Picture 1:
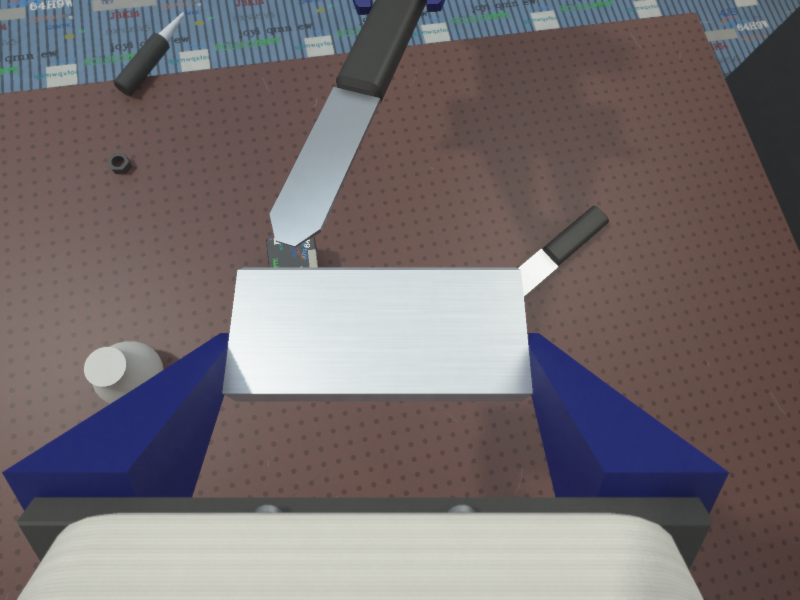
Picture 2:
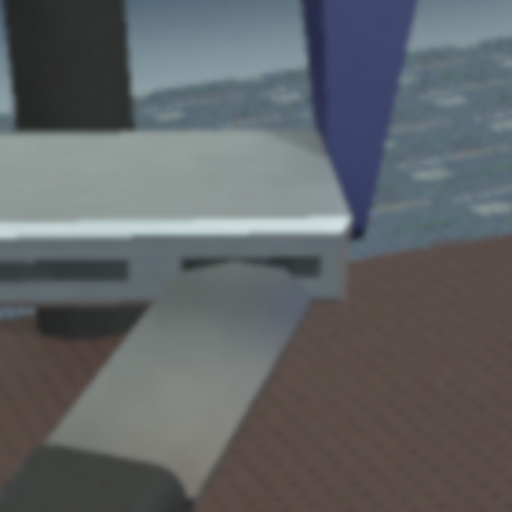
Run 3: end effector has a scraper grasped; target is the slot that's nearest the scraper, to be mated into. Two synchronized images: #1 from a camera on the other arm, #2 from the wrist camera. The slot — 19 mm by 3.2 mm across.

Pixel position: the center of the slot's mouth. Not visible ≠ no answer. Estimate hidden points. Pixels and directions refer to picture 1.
(285, 274)
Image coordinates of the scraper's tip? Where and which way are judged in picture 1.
(285, 243)
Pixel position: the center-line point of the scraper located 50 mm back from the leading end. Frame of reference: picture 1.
(343, 122)
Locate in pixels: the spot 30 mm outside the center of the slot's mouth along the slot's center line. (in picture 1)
(292, 192)
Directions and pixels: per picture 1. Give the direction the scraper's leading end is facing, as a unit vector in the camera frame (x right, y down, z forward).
[-0.33, 0.88, -0.33]
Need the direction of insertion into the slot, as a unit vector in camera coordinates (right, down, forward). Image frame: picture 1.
[0.00, 0.94, -0.35]
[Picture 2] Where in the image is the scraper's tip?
(259, 268)
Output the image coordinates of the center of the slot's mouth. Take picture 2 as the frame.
(250, 268)
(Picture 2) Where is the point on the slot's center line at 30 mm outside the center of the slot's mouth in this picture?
(273, 362)
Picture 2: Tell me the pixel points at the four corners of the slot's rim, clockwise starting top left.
(180, 258), (322, 256), (321, 278), (179, 280)
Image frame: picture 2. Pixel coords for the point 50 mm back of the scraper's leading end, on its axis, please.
(146, 435)
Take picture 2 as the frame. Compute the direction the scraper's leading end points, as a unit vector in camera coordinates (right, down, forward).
[0.35, -0.49, 0.80]
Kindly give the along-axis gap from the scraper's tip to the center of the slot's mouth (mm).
9 mm
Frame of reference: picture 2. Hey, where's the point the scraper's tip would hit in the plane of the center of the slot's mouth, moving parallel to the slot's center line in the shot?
(252, 243)
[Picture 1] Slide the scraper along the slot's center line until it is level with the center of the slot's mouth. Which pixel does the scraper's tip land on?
(283, 269)
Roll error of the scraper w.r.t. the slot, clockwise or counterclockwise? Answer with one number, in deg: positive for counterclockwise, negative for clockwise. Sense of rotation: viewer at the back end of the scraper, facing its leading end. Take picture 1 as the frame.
-3
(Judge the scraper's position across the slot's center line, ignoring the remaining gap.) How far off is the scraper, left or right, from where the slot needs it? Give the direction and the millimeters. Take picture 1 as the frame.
1 mm left
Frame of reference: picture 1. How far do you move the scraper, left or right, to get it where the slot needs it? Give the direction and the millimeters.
1 mm right
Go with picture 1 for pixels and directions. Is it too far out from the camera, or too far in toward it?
Too far in toward the camera, 3 mm.
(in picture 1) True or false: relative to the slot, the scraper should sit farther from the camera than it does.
True
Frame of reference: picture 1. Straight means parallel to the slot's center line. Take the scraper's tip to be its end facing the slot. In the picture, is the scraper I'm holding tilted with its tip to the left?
Yes
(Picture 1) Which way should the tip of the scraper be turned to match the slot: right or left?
Right
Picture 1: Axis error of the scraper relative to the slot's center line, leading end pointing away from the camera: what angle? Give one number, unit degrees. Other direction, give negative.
+5
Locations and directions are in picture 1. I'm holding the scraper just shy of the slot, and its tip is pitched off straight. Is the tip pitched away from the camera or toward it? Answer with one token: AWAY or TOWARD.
AWAY
